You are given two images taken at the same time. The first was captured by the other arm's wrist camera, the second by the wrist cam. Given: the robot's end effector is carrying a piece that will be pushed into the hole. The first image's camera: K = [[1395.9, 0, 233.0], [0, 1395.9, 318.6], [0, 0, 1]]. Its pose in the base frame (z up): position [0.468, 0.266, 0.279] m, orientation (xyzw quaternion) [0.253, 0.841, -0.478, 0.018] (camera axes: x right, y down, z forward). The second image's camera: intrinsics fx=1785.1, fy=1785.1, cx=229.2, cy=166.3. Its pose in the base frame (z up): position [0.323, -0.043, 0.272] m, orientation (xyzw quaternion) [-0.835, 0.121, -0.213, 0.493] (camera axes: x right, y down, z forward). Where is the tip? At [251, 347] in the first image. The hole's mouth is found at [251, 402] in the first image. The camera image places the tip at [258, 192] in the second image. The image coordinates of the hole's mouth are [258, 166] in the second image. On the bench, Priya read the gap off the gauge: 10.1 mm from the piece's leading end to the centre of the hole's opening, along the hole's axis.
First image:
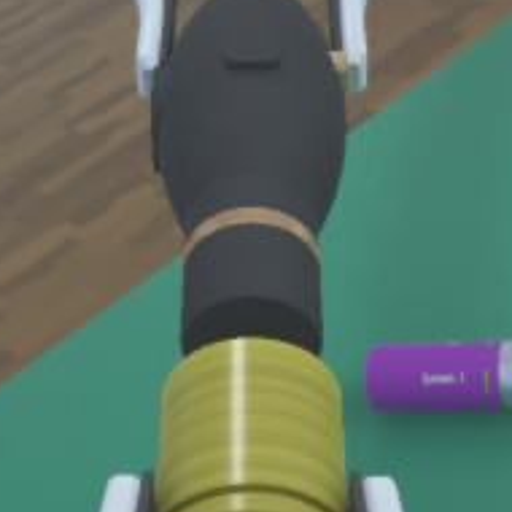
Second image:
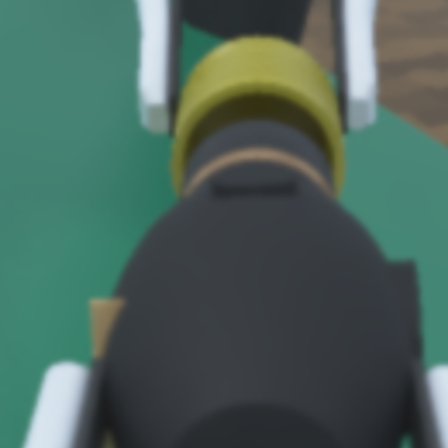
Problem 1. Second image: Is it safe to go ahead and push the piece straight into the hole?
Yes. It's lined up and straight, so slide it straight in.
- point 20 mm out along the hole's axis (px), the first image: [251, 293]
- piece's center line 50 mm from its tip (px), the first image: [251, 120]
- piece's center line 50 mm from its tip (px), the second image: [257, 349]
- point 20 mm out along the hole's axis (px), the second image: [257, 215]
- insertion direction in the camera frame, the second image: [0.02, -0.29, 0.96]
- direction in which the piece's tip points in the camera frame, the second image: [0.02, -0.28, 0.96]
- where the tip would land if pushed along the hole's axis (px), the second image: [258, 169]
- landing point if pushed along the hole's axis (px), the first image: [251, 404]
